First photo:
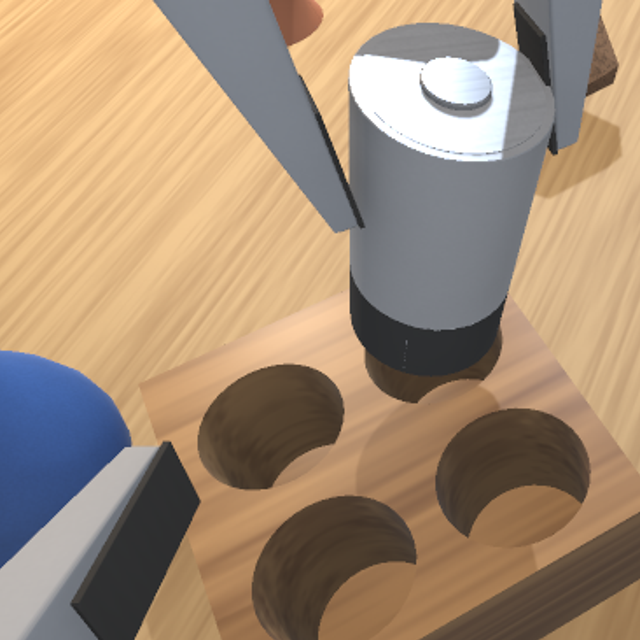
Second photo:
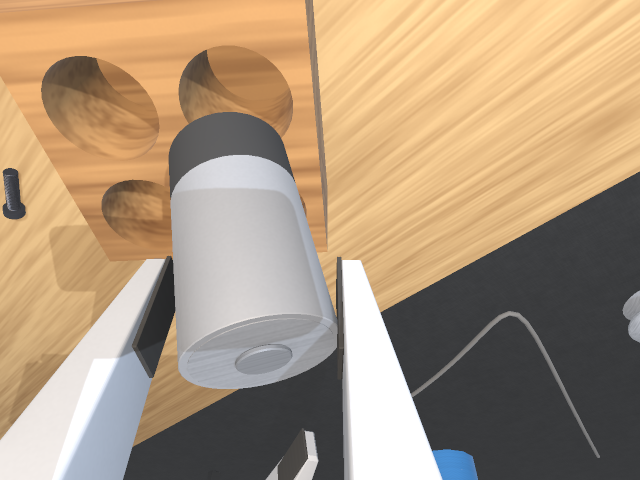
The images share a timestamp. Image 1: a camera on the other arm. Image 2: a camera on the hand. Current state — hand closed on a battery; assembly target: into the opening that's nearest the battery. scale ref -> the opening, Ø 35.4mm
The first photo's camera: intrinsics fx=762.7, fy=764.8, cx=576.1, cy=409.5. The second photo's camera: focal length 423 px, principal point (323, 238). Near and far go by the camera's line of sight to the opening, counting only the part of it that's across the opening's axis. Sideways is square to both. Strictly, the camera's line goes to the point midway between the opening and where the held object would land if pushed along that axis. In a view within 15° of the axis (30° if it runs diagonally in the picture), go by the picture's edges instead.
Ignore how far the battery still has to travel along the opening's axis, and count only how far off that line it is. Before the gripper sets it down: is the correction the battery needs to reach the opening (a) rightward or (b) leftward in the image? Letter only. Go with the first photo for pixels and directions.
b

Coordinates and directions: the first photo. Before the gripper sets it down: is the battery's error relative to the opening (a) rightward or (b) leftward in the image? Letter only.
a

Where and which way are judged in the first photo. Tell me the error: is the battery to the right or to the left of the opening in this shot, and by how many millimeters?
To the right, 0.7 millimeters

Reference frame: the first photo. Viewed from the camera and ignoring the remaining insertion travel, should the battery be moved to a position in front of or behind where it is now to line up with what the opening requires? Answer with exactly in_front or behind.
behind

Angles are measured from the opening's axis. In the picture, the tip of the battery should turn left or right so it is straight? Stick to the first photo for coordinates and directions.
right

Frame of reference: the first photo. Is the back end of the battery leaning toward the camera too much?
Yes

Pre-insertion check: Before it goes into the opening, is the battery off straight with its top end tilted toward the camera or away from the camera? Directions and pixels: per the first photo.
Its top end is tilted 8° toward the camera.

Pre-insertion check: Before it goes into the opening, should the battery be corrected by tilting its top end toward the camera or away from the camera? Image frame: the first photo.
Its top end should be tilted 8° away from the camera.
